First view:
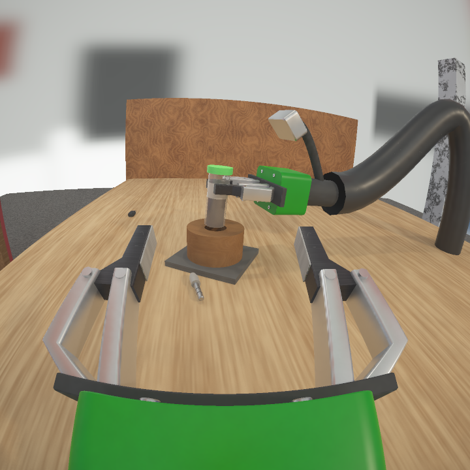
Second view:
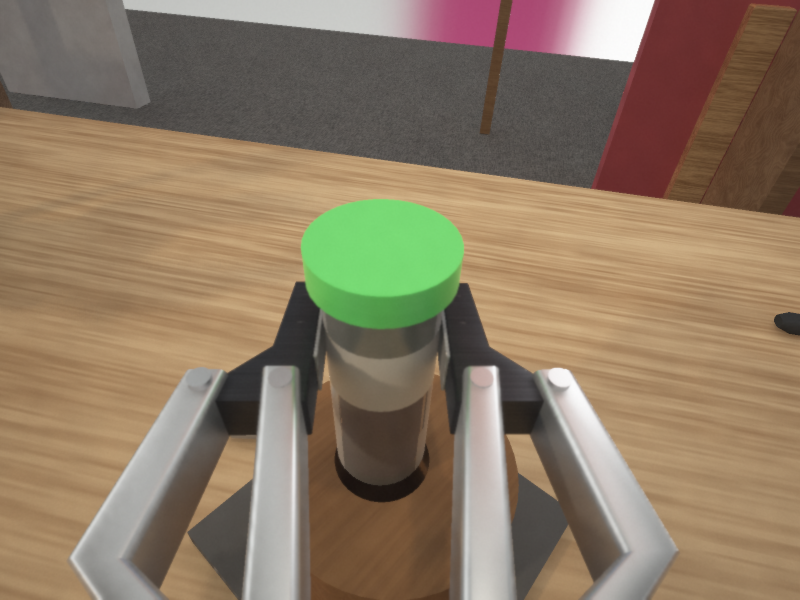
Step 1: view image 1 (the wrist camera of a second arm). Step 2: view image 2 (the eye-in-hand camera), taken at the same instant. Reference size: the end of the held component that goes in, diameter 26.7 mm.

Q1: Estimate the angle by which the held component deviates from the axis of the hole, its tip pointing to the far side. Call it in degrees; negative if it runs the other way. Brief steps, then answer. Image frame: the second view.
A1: If it were straight, the held component would be seen about 33° from end-on
It's seen about 30° from end-on
Its tail end leans 33 - 30 = 3° to the near side, so its tip points to the far side
Answer: 3

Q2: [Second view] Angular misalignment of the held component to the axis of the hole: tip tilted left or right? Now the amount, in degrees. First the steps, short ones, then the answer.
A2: Tip at (381, 444)
50 mm back along its center line: (382, 334)
If it were straight, that would be at (386, 326)
The difference has a component of 3.9 px left
At about 4.19 px/mm, that's 3.9 / 4.19 = 0.9 mm
Its tail end leans asin(0.9 / 50) = 1° that way, so its tip points right
Answer: right, 1°

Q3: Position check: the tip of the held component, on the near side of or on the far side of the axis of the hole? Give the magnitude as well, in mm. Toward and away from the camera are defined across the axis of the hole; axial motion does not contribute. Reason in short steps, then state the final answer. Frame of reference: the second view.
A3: The second view: tip at (381, 444), hole at (382, 456)
The first view: tip at (214, 225), hole at (215, 227)
Let g be the gap along the axis, d the offset away from the second view's camera, and s the offset to the right in the second view
s ≈ -0.5 mm
In the second view it looks 3.4 mm out along the axis: 0.53 g + 0.85 d = 3.4
In the first view it looks 3.1 mm out along the axis: 0.94 g - 0.09 d + 0.32 s = 3.1
Solving: g = 3.6 mm, d = 1.7 mm
Answer: far side, 1.7 mm
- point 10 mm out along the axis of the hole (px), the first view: (215, 220)
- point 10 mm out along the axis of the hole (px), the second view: (383, 437)
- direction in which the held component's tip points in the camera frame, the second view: [-0.03, 0.73, 0.68]
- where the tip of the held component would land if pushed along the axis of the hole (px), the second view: (380, 451)
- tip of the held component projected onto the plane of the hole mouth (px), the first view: (214, 227)
